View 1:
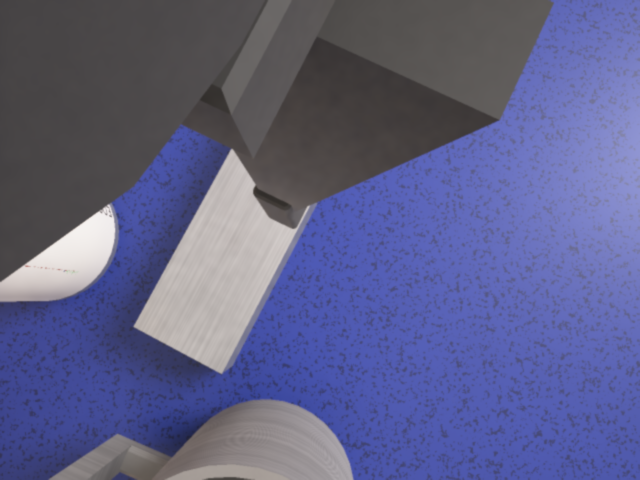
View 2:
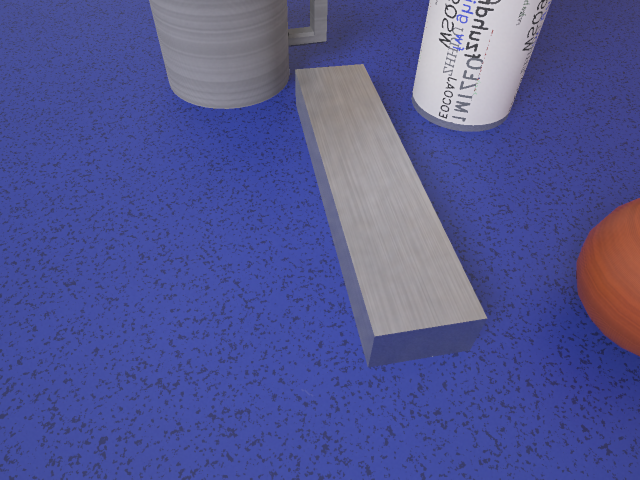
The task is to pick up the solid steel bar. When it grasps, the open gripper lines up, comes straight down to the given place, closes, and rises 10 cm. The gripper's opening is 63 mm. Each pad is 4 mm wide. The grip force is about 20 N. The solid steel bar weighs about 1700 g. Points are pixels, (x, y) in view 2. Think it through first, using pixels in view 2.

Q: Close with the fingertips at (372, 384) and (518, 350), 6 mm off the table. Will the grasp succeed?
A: Way in: clear.
Between the pads: nothing. They close 5 mm to the side of it.
Answer: No
